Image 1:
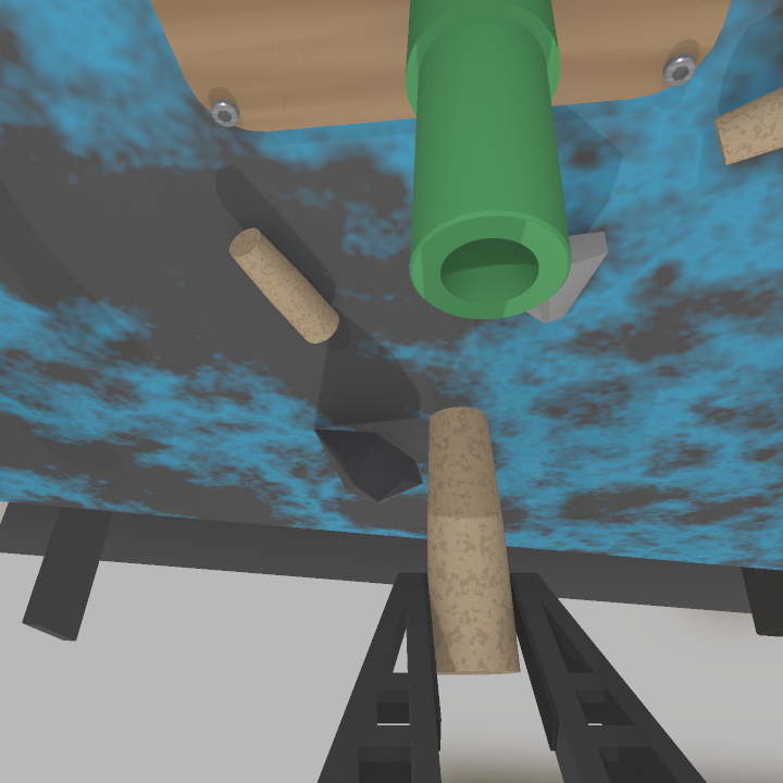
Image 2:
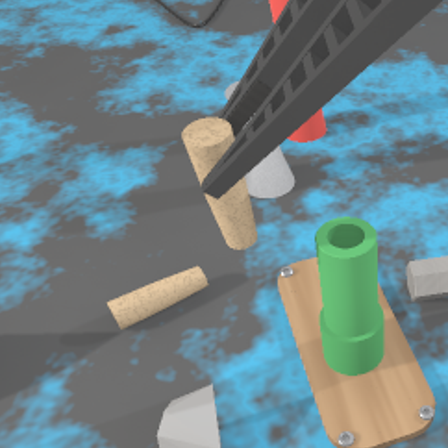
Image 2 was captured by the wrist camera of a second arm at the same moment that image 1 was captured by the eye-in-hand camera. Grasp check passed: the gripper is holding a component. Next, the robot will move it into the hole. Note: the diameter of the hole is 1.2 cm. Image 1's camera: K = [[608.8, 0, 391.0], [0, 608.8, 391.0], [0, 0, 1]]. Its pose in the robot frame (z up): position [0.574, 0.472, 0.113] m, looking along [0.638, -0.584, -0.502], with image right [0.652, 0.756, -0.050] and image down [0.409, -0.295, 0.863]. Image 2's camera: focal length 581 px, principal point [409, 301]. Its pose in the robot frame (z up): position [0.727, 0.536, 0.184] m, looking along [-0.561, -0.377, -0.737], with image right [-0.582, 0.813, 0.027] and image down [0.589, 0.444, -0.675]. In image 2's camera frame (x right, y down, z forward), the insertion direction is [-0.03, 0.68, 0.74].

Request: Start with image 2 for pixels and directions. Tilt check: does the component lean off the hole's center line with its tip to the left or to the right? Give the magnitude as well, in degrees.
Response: right, 2.9°

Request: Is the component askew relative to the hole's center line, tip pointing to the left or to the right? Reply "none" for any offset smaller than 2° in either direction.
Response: right

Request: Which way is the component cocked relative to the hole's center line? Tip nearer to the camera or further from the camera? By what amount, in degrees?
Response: further, 3.5°

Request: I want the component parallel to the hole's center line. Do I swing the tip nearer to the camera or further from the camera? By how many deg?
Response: nearer, 3.5°
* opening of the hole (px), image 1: [489, 273]
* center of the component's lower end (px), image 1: [457, 419]
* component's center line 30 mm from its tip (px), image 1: [470, 612]
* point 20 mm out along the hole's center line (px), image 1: [494, 417]
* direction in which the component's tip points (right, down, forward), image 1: [-0.01, -0.89, 0.46]
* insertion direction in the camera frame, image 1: [0.05, -0.86, 0.50]
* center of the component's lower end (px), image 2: [242, 238]
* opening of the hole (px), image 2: [346, 235]
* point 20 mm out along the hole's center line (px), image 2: [342, 183]
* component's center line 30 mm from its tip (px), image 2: [215, 156]
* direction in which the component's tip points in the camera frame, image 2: [0.01, 0.62, 0.78]
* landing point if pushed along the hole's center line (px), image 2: [244, 247]
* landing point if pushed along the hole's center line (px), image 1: [457, 398]
